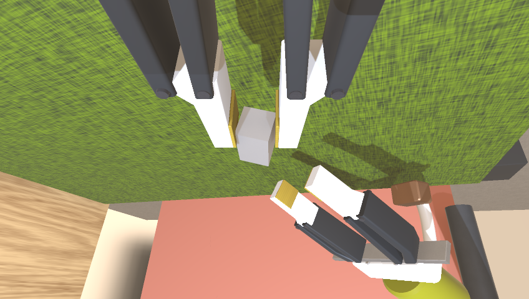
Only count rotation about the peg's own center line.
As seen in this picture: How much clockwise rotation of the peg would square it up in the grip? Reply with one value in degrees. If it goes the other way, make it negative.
-13.6
